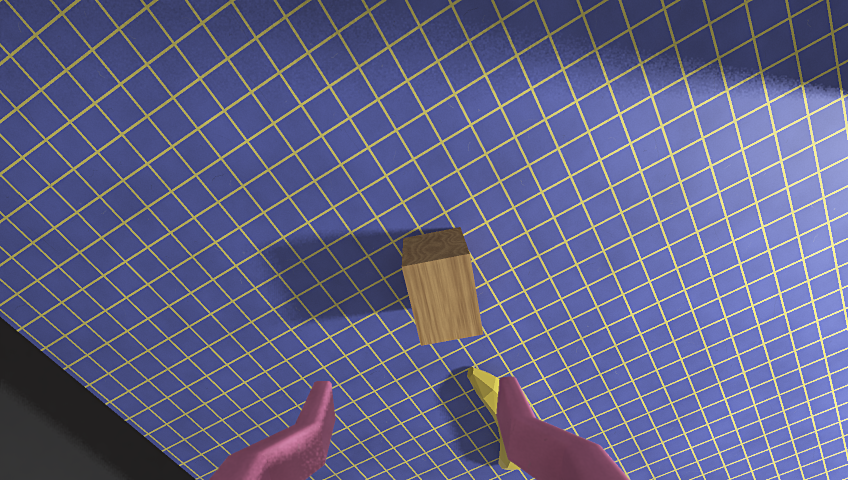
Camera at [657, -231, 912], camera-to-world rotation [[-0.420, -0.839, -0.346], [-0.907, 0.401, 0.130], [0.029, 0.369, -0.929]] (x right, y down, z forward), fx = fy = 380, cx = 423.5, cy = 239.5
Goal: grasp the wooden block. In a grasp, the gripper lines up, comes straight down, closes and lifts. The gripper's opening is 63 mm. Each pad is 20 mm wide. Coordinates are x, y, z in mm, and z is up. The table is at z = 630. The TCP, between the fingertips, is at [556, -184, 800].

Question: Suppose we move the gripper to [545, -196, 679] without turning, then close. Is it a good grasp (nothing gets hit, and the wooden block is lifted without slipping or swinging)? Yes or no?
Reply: Yes

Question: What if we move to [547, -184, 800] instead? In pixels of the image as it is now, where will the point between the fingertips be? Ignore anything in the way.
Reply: [426, 416]

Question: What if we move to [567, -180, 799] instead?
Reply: [393, 382]

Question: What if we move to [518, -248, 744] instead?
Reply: [554, 328]
